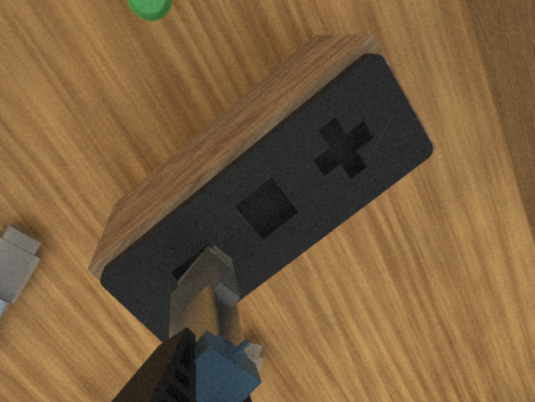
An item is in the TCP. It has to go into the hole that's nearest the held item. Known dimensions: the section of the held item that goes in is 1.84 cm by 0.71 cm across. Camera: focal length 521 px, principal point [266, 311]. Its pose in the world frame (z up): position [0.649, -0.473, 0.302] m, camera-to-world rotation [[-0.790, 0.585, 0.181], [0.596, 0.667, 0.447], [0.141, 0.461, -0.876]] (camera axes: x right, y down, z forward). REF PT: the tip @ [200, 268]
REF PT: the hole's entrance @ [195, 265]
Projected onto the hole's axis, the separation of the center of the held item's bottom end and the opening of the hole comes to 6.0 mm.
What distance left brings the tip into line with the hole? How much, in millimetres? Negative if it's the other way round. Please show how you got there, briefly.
Tip at [200, 268], hole at [195, 265]
Gap along the axis ≈ 6.0 mm
Pushed straight in, it lands at [199, 262]
Its miss has a component of 4.7 px right
Scale that way ≈ 2.5 px/mm
Offset = 4.7 / 2.5 = 1.9 mm
=> 1.9
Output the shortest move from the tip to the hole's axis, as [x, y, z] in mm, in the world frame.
[2.3, 0.0, 0.0]
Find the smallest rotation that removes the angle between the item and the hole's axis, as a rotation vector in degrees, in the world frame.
[0, 0, 0]
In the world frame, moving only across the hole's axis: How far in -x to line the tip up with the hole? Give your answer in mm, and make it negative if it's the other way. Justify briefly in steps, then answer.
Move right ≈ -1.9 mm, along [-0.80, 0.60, 0.00]
Move away from the camera ≈ 1.4 mm, along [0.60, 0.80, 0.00]
x: -1.9 × -0.8 + 1.4 × 0.6 = 2.4 mm
=> -2.4
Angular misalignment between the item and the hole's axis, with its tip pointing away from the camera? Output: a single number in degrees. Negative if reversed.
0
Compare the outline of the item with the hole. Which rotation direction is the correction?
Clockwise
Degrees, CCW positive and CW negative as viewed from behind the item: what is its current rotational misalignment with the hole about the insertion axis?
11°
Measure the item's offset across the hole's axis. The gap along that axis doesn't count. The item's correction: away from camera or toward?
Away from the camera.
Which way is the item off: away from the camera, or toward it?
toward
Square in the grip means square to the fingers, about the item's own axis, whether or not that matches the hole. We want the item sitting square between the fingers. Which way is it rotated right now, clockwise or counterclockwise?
Right now it's rotated counterclockwise, by 11°.
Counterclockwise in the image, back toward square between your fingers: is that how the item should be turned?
No
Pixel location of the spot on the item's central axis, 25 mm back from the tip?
[202, 295]
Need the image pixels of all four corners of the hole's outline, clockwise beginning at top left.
[170, 273], [207, 244], [220, 258], [183, 286]
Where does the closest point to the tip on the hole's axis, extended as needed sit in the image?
[195, 271]
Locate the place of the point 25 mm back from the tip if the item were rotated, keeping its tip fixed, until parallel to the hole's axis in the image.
[202, 295]
